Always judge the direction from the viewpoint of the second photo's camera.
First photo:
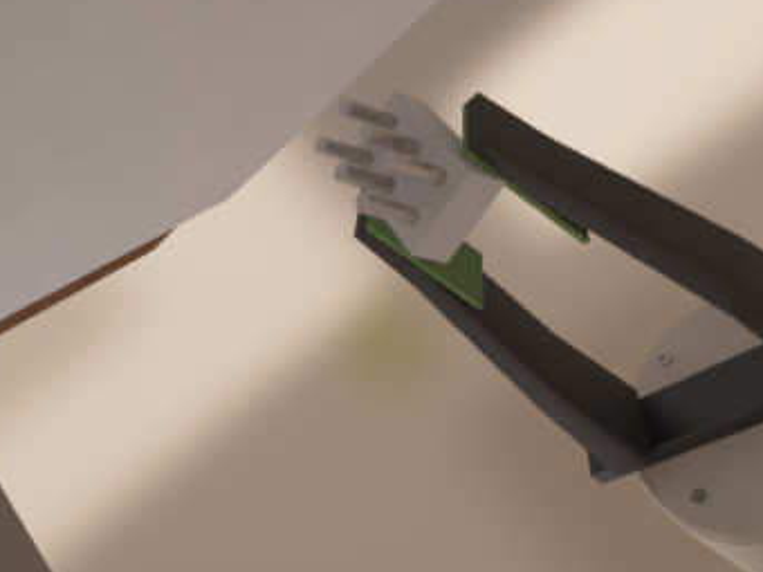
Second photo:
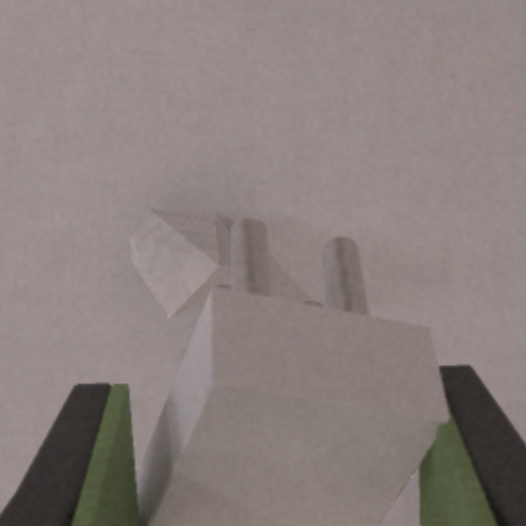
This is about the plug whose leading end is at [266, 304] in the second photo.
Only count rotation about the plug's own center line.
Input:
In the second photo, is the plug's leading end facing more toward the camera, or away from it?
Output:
Away

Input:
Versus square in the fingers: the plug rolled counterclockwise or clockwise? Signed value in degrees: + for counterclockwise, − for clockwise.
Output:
-19

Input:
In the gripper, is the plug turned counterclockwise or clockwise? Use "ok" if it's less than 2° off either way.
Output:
Clockwise
